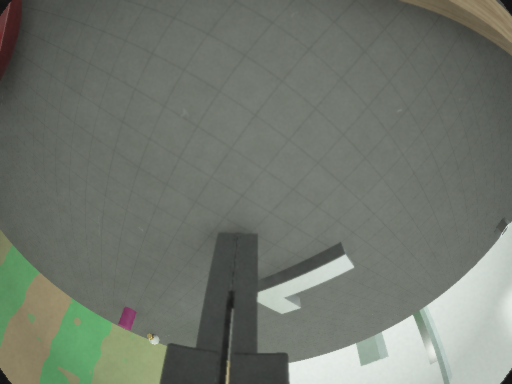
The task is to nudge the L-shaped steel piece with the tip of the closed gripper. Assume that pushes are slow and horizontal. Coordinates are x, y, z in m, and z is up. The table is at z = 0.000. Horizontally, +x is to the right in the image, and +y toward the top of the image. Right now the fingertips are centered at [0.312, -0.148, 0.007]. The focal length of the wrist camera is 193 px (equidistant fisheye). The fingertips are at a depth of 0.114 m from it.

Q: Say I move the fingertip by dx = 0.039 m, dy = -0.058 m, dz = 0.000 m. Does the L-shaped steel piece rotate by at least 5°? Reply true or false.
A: true

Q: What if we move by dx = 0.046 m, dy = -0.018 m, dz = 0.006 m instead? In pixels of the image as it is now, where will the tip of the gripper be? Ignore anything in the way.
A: [310, 269]

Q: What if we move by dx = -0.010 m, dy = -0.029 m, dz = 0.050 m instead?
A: [219, 338]
